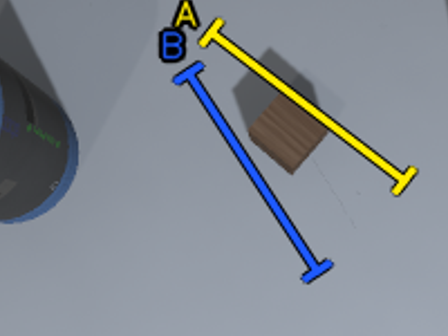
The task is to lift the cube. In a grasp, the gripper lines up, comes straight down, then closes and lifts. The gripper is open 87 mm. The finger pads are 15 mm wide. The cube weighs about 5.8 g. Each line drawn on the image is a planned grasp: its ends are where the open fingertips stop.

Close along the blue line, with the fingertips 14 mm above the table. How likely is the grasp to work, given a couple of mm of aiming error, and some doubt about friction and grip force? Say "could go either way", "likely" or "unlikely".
unlikely
